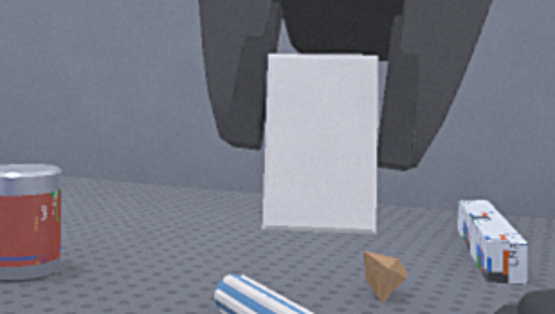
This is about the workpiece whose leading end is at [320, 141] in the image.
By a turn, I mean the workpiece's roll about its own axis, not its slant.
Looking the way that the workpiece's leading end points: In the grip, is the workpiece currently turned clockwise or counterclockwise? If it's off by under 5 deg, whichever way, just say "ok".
clockwise
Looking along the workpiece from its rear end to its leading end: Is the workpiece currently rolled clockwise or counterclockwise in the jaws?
clockwise
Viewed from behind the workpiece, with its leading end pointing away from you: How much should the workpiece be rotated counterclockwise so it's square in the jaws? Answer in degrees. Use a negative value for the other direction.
7
